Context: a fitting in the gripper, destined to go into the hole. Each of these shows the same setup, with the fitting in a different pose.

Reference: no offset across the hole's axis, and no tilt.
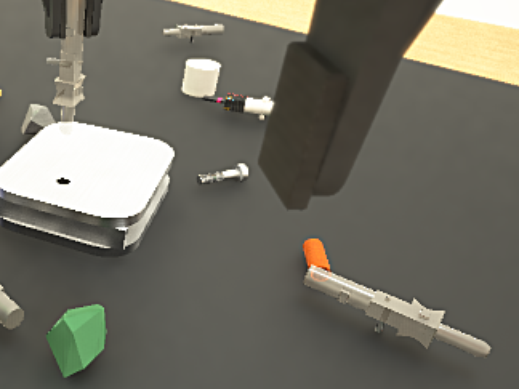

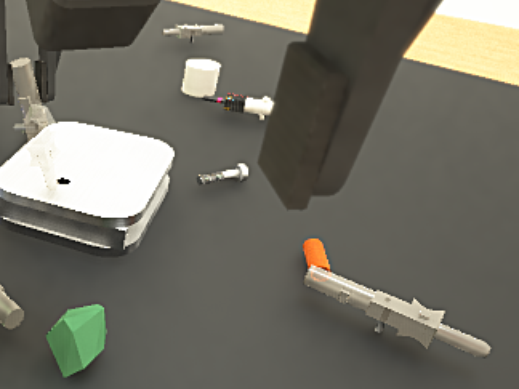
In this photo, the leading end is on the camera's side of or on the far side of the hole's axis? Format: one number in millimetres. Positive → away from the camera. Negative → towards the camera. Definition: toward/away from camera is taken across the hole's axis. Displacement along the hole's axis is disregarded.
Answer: -7.6
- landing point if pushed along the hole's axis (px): (52, 189)
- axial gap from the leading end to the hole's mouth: 0.6 mm
